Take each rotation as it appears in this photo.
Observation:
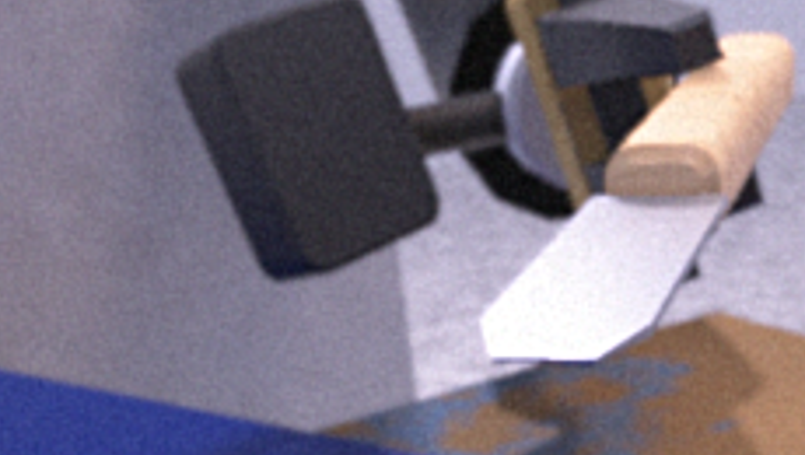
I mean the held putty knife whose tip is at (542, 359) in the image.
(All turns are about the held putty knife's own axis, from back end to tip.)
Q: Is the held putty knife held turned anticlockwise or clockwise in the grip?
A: Clockwise

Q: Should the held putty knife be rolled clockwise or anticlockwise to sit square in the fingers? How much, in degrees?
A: 16° anticlockwise
